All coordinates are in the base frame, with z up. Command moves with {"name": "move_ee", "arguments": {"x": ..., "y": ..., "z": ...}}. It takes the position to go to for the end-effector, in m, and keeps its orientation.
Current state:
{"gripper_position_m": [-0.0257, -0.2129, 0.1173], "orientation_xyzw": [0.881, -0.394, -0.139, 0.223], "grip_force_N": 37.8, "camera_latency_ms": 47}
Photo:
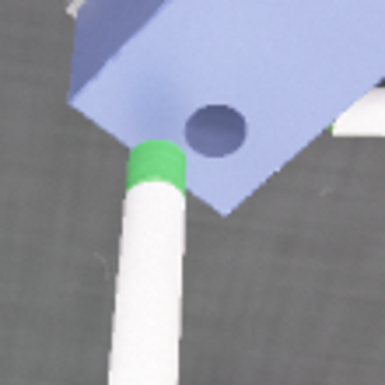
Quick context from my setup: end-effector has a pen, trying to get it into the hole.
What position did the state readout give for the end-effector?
[-0.0257, -0.2129, 0.1173]
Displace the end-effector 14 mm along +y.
{"name": "move_ee", "arguments": {"x": -0.0257, "y": -0.1989, "z": 0.1173}}
